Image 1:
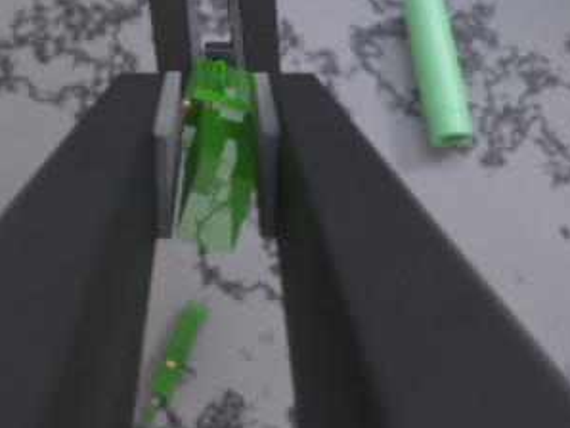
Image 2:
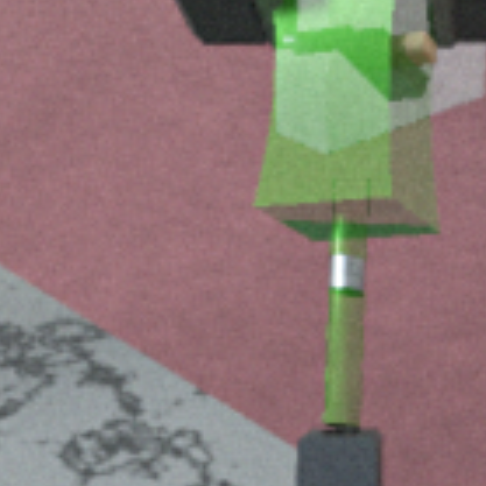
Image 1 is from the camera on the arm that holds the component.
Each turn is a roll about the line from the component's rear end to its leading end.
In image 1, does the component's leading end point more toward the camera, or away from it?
Away

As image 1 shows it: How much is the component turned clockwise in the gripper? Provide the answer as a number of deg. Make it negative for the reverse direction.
17

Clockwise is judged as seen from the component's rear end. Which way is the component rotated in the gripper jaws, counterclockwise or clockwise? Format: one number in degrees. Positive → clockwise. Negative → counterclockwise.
17

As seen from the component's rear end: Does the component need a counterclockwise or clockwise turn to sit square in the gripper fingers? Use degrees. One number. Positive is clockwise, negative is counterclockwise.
-17
